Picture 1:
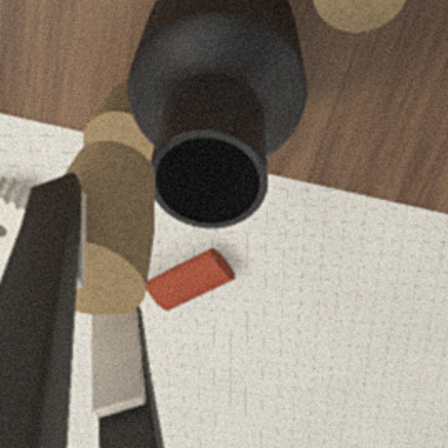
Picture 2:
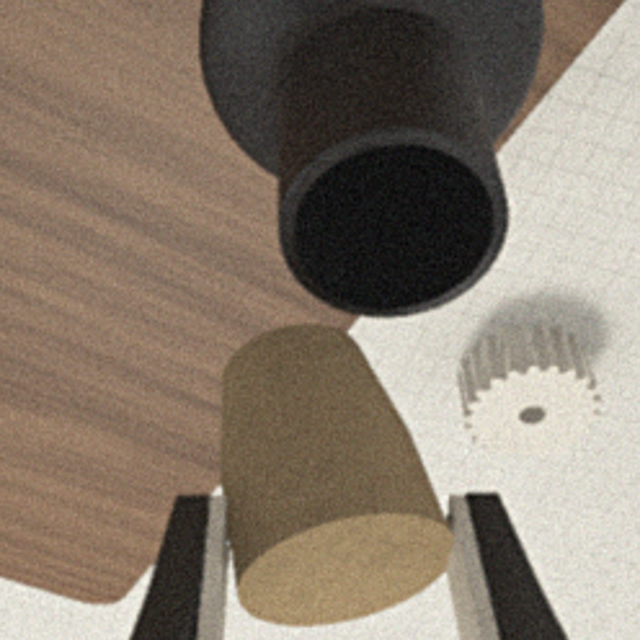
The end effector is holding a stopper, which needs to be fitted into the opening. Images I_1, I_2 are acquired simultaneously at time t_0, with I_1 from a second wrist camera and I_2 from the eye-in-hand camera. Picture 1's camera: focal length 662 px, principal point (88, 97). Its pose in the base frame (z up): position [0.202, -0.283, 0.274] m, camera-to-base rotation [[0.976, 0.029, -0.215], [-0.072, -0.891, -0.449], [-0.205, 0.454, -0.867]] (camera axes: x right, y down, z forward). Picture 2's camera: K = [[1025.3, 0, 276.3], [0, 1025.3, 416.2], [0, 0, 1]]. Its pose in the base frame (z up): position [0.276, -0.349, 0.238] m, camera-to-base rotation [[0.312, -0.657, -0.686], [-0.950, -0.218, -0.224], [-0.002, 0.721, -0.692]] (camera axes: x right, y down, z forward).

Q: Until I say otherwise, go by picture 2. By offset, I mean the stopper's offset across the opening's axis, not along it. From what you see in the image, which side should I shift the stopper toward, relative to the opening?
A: The right

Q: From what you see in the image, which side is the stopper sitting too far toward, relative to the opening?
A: The left

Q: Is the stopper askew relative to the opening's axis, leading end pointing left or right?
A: left

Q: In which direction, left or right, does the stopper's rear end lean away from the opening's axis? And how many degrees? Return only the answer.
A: right, 11°

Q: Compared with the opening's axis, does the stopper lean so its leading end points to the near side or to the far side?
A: near side

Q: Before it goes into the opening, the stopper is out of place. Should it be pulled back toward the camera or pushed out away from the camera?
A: Pulled back

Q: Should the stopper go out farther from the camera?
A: No

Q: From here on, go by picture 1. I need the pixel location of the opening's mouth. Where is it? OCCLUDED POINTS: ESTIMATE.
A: (206, 182)

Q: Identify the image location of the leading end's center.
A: (114, 170)

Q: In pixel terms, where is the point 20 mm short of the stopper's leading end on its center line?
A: (98, 225)

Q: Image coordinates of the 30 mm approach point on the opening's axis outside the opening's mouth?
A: (200, 249)

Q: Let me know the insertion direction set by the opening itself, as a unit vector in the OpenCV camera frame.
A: [0.21, -0.45, 0.87]

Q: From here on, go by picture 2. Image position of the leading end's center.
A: (292, 372)

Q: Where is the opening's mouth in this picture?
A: (393, 232)

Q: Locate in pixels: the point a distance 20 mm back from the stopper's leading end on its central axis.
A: (320, 475)

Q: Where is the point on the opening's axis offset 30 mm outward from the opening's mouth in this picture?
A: (411, 370)

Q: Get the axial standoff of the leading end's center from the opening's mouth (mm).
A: 7 mm

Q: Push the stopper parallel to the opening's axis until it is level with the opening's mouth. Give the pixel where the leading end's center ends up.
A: (291, 342)

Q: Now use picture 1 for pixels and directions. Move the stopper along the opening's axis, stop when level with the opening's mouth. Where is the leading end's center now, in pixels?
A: (118, 156)

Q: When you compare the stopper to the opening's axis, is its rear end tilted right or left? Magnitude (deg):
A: left, 1°
